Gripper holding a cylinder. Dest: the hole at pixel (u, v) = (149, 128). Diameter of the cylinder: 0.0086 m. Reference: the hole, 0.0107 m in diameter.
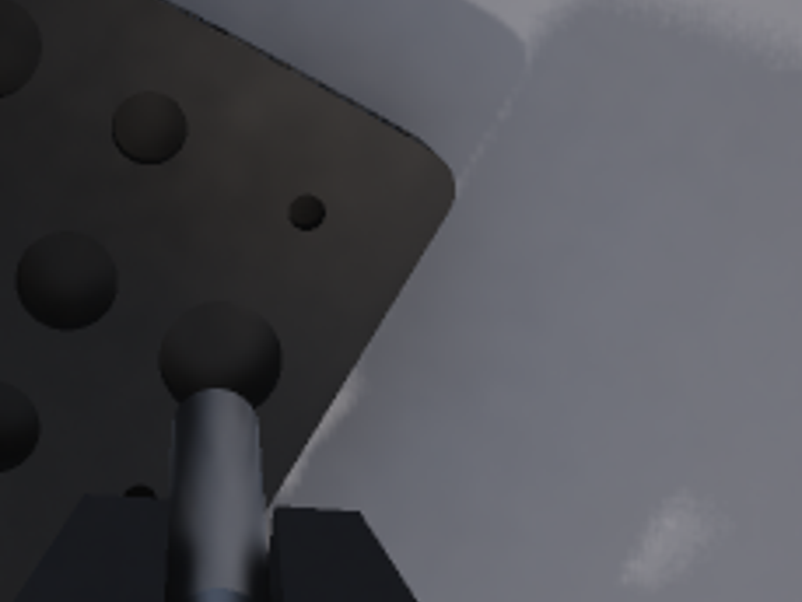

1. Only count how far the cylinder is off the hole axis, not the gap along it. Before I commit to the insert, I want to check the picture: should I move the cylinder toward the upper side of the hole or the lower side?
Move it toward the upper side in the picture.
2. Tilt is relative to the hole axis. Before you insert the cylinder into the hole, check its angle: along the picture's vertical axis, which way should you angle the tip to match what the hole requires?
Down
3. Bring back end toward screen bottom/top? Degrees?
Toward screen top, 6°
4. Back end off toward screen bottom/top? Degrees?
Toward screen bottom, 6°
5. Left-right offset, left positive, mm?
-8.7 mm
